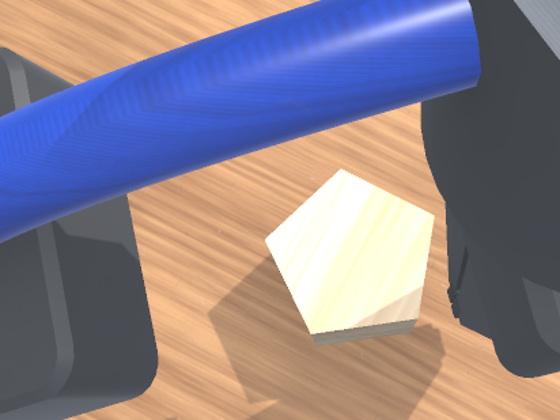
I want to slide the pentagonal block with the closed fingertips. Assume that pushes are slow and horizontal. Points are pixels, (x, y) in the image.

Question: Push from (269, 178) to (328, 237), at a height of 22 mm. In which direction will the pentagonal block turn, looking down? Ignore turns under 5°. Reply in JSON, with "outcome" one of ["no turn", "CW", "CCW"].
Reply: {"outcome": "no turn"}
